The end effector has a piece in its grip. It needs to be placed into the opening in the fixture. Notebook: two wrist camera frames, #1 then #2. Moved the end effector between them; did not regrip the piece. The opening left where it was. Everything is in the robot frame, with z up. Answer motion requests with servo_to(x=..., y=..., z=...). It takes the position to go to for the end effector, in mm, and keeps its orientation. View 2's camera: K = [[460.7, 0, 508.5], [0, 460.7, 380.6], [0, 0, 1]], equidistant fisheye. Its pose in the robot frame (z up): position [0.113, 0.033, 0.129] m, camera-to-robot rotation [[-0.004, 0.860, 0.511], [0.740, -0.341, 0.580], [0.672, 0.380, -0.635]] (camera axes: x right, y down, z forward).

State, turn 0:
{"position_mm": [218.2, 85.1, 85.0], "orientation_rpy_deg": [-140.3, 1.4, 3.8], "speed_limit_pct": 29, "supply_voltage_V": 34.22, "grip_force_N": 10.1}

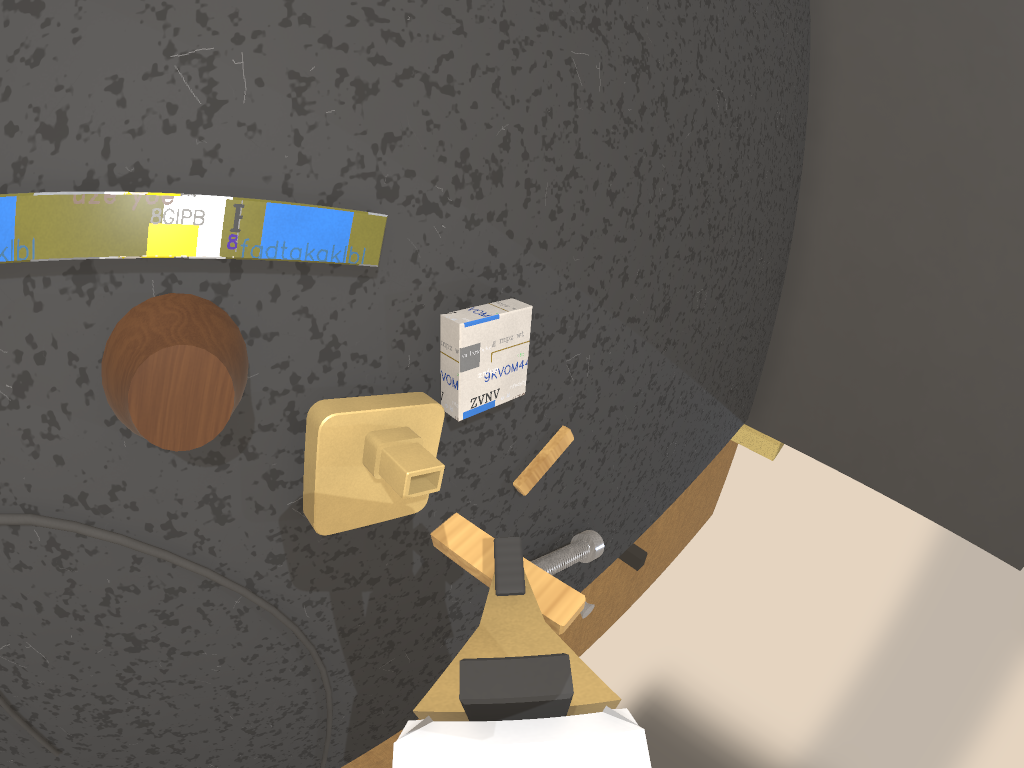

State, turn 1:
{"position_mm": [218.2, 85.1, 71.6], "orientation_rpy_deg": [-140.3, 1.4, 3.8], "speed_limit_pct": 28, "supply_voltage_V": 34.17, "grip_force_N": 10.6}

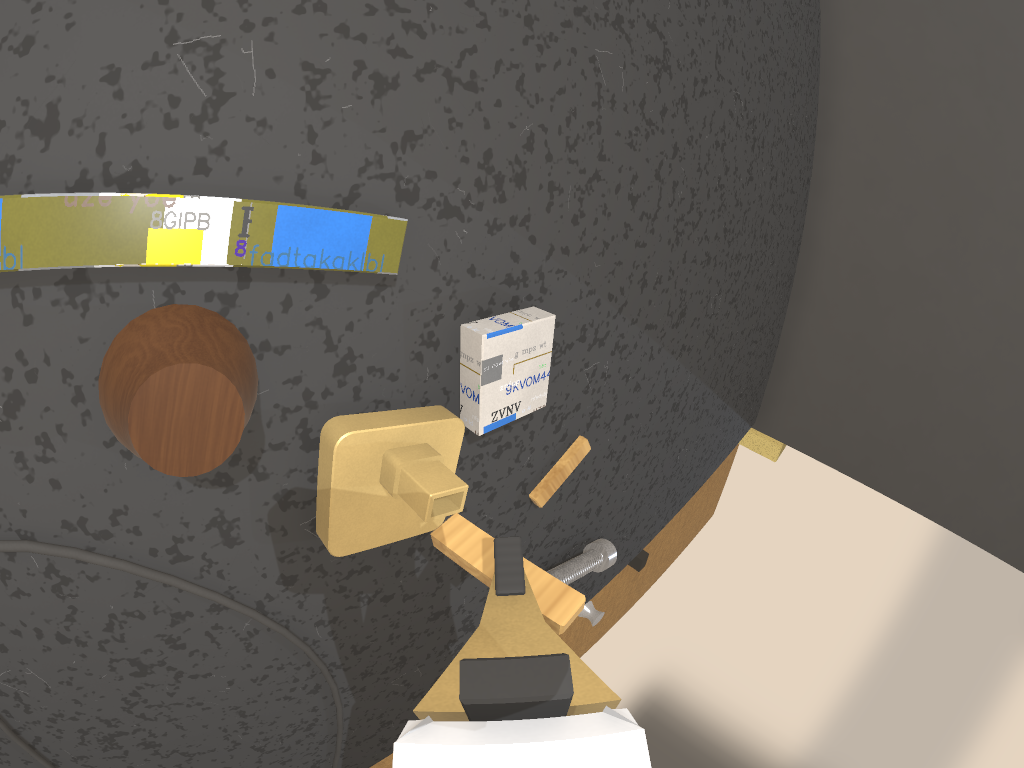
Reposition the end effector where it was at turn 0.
servo_to(x=218.2, y=85.1, z=85.0)
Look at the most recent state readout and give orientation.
[-140.3, 1.4, 3.8]
